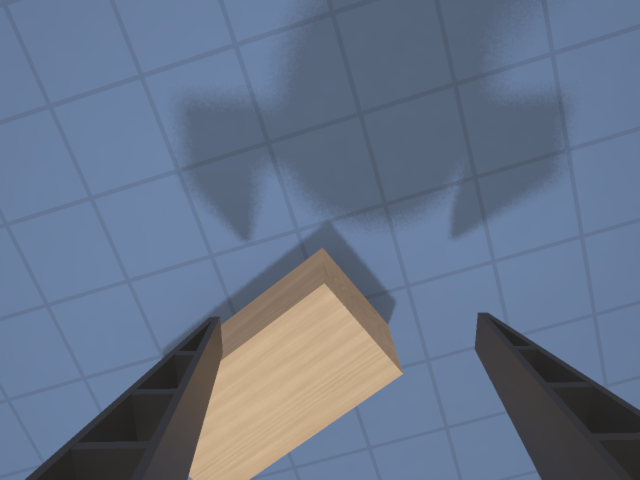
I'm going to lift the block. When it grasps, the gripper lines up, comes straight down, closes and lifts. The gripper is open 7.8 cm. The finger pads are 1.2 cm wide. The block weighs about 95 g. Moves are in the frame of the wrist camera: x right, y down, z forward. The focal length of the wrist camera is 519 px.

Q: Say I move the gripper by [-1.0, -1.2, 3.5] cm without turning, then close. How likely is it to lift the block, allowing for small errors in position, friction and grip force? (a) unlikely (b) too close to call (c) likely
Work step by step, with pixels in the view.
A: Open fingertips: [211, 284] and [420, 281]
Their height above the table: 2.2 cm
Way in: clear.
The fingers overlap it by 1.7 cm from their tips.
They meet a corner or a slope.
That's too steep for friction to hold.
Answer: a
